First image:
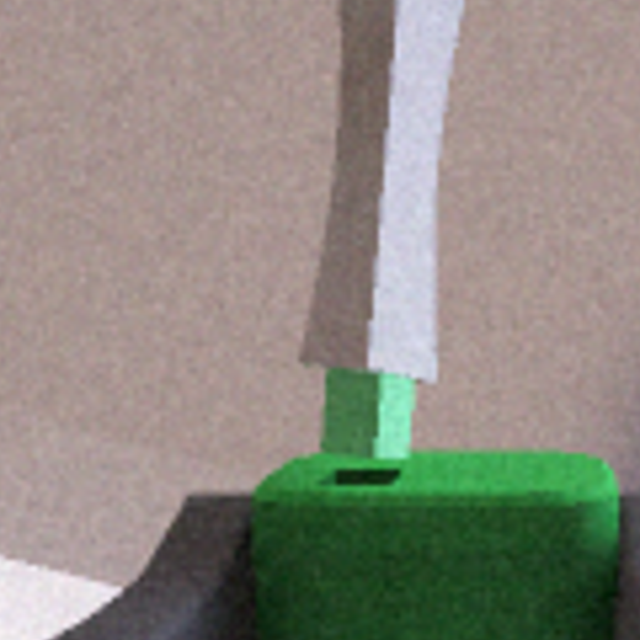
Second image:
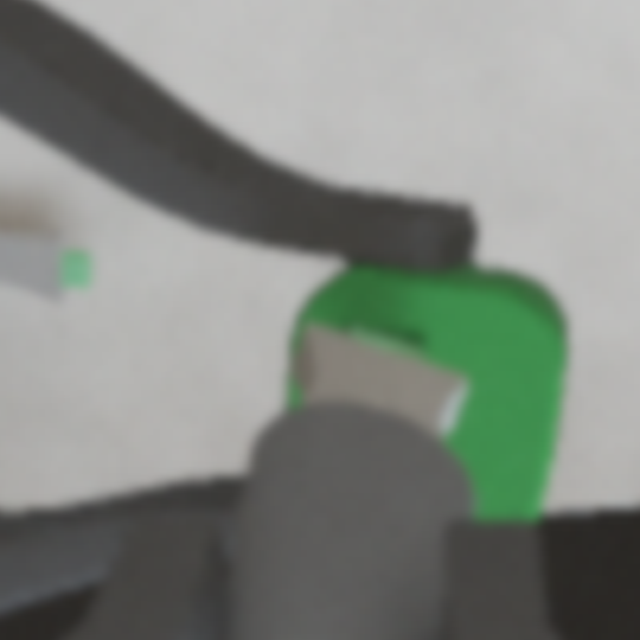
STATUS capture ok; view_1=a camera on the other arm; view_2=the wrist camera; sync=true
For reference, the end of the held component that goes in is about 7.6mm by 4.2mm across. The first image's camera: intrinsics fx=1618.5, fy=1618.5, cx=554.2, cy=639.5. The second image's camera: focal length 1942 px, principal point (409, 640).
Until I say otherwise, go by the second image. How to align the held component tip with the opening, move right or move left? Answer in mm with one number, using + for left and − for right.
0.2
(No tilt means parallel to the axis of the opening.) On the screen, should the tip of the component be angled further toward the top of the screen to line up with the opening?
No
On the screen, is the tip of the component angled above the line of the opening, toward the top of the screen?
Yes
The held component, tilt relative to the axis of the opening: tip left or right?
left
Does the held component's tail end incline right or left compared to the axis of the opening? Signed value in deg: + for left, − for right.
-5
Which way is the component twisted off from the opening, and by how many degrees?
Clockwise, 13°
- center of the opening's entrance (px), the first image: (363, 476)
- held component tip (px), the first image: (365, 456)
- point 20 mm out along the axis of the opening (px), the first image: (355, 200)
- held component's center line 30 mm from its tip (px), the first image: (398, 43)
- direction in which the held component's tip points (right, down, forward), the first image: [-0.09, 0.99, 0.12]
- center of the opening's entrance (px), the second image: (381, 353)
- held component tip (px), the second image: (381, 357)
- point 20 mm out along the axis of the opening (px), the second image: (351, 388)
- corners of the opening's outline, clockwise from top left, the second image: (341, 321), (427, 332), (421, 384), (336, 373)
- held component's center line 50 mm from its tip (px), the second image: (354, 533)
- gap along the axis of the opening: 1.5 mm
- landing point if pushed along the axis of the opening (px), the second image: (383, 355)
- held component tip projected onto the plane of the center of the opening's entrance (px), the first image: (365, 476)
